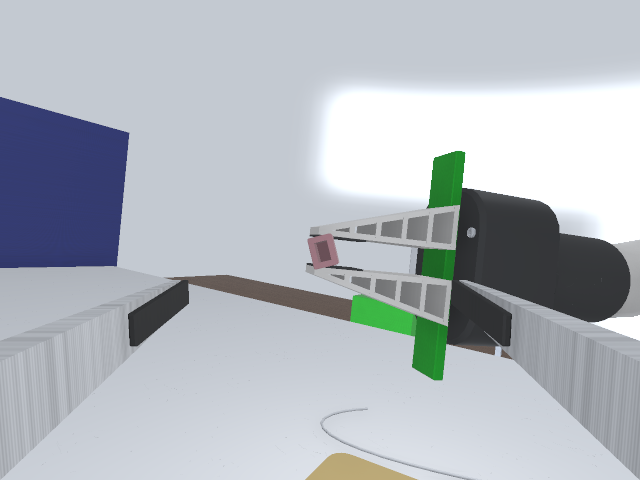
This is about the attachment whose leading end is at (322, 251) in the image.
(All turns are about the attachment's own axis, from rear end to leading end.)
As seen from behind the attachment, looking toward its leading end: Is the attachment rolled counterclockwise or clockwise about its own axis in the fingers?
Clockwise

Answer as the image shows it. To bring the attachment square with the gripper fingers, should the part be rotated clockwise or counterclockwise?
Clockwise

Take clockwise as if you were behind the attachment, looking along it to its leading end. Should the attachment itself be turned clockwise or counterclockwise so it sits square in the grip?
Counterclockwise

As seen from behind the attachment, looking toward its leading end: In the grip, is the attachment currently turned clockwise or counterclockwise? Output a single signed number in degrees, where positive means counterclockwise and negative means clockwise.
-20
